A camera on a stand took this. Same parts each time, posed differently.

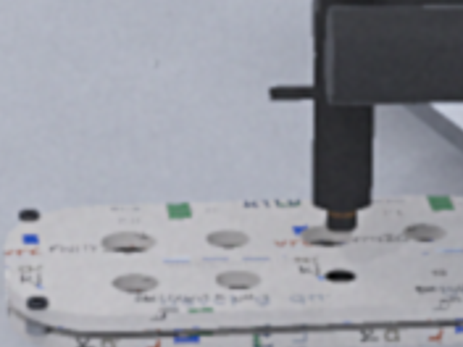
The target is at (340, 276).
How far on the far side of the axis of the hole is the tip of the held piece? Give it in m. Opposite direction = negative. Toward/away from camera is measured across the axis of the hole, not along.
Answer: 0.0000

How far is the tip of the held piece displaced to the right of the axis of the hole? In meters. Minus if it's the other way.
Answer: 0.0000

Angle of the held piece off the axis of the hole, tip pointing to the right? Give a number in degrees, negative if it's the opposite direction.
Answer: 0.2
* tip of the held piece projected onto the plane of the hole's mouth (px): (340, 276)
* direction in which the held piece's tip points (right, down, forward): [-0.02, 0.89, 0.45]

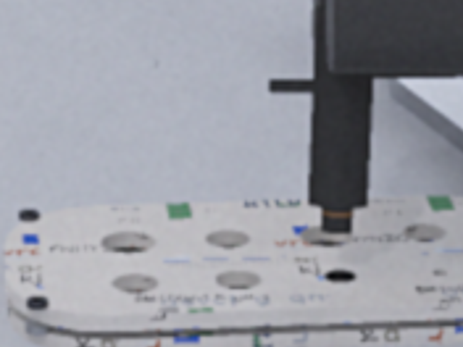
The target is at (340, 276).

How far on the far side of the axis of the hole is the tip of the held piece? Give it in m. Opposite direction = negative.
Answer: -0.0007

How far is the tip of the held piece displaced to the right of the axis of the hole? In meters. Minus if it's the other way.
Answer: -0.0009

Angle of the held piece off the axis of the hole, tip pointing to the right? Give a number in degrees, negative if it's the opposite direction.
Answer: -1.1
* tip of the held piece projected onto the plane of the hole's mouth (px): (335, 277)
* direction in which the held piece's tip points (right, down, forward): [-0.05, 0.98, 0.20]

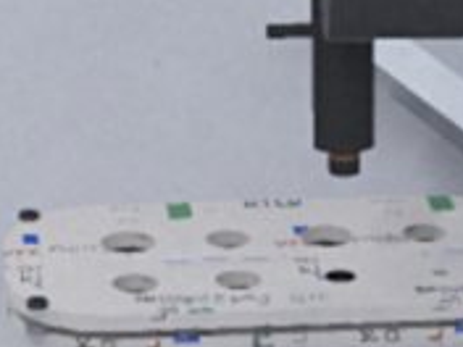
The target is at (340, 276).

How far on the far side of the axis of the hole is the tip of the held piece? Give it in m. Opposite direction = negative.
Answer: -0.0071

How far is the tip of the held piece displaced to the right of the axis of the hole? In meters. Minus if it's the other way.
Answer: 0.0003

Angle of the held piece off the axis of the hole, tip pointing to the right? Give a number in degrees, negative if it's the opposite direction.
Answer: 2.1
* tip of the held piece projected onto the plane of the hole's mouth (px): (341, 291)
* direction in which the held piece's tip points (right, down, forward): [0.01, 0.93, 0.36]

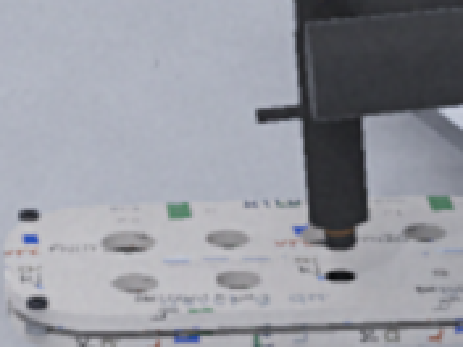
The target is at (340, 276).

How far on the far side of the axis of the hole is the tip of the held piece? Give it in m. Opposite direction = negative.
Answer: -0.0035

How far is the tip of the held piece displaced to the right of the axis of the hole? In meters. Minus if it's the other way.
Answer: 0.0000

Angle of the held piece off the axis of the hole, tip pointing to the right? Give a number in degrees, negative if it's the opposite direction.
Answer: 5.3
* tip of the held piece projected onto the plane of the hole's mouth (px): (339, 283)
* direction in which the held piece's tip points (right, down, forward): [0.06, 0.91, 0.41]

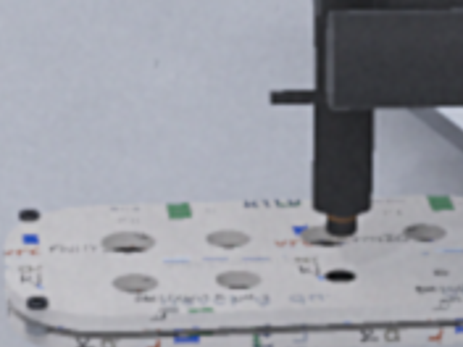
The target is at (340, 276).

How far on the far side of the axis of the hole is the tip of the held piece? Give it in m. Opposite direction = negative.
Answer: 0.0000

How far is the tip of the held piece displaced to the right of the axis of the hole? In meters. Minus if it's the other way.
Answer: 0.0000

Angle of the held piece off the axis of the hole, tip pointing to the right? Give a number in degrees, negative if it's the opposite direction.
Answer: 0.0
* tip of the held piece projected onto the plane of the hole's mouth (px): (340, 276)
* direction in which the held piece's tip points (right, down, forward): [-0.03, 0.90, 0.44]

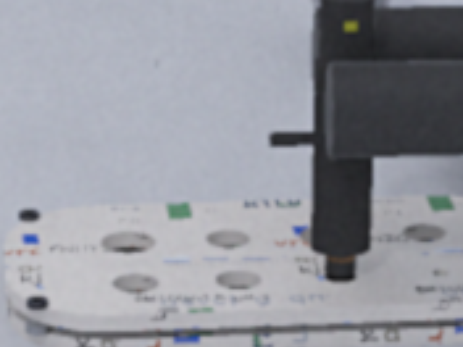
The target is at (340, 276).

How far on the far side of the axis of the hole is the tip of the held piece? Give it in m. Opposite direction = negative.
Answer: 0.0001

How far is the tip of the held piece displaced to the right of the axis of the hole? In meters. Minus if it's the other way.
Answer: -0.0001

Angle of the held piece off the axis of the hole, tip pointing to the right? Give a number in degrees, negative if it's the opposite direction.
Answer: -0.1
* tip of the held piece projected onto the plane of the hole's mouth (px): (339, 276)
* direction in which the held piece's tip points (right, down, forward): [-0.03, 0.90, 0.44]
